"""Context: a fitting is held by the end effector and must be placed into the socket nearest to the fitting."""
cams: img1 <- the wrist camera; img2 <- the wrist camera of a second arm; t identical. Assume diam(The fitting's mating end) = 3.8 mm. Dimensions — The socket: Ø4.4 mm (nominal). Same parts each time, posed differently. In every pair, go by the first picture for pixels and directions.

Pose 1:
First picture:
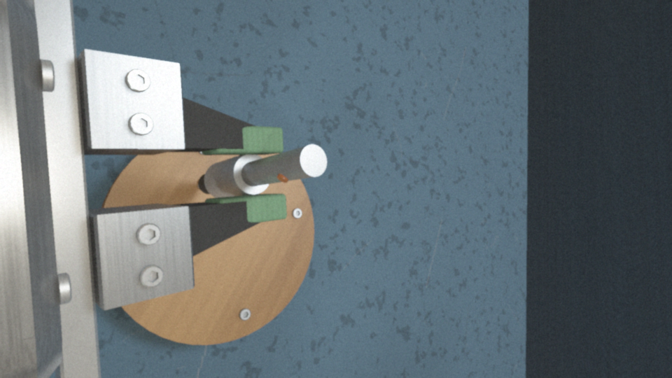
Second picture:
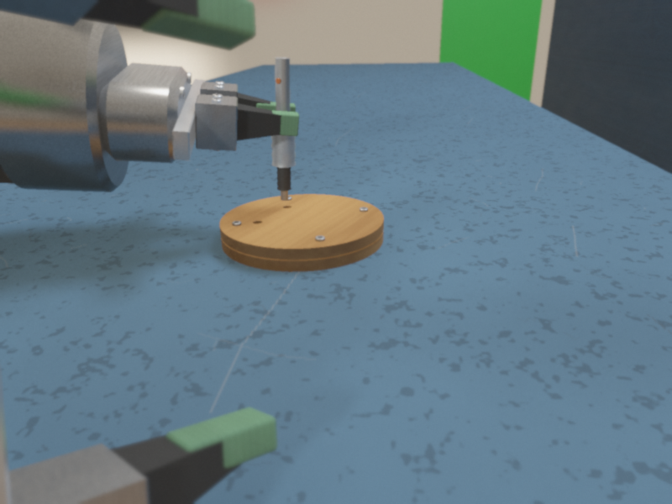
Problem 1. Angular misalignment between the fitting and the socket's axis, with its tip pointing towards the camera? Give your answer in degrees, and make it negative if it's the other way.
1.8

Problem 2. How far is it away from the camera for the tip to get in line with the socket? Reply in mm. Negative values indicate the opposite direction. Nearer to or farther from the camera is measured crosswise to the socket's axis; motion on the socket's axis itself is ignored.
1

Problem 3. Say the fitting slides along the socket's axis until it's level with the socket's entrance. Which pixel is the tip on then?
(199, 186)

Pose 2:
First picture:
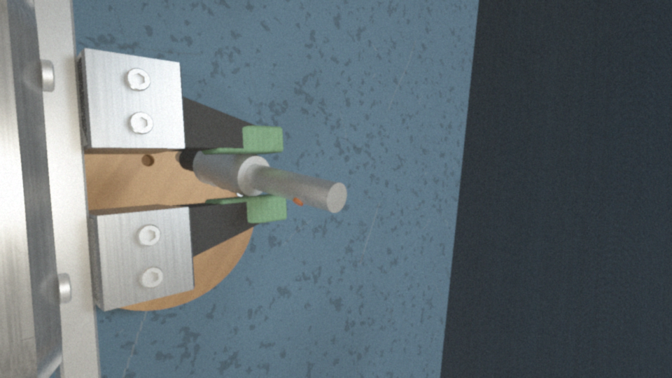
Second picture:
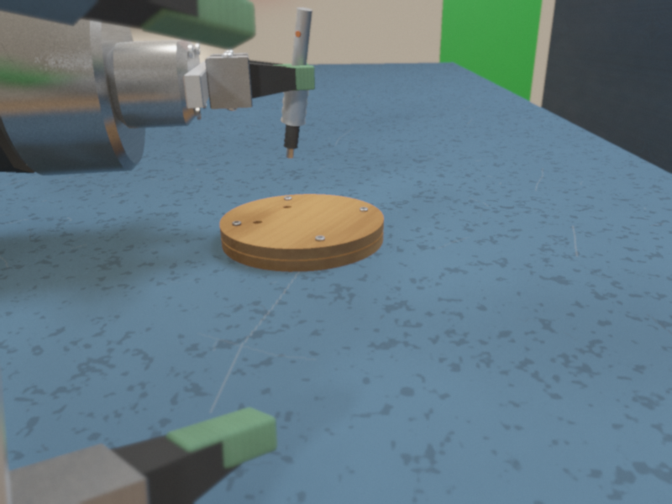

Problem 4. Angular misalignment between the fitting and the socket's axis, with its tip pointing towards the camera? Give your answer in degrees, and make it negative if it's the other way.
5.8

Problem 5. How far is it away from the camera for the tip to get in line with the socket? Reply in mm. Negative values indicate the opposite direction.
-2

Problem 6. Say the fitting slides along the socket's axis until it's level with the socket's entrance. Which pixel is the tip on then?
(155, 160)
